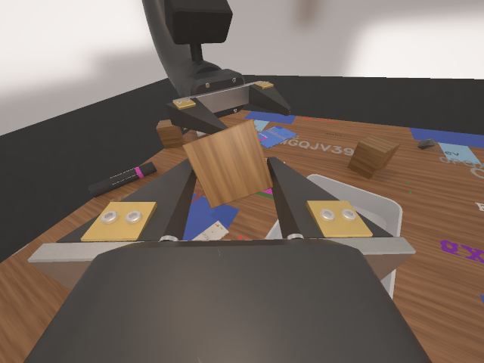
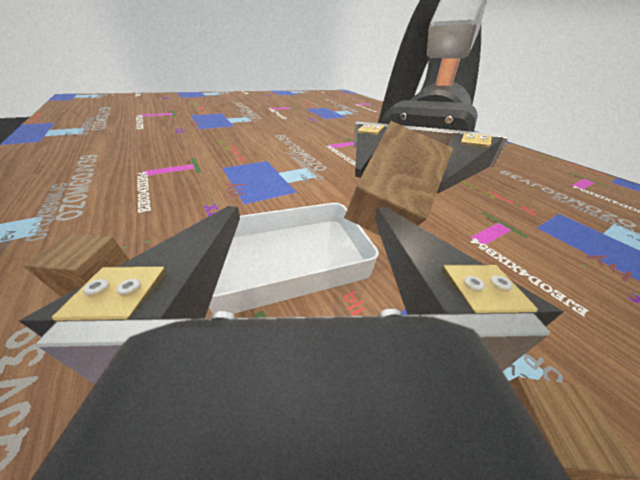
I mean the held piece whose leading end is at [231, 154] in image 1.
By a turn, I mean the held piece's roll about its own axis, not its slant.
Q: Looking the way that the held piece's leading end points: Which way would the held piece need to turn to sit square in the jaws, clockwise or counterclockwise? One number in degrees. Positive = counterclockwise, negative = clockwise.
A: -20
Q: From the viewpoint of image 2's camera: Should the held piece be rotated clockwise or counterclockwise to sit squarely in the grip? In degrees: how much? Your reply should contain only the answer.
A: 20° counterclockwise
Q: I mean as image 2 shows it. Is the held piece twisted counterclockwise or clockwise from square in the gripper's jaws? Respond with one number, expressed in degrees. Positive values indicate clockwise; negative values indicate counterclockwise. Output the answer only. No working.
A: 20
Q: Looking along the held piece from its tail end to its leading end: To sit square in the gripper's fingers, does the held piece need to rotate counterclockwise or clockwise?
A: clockwise
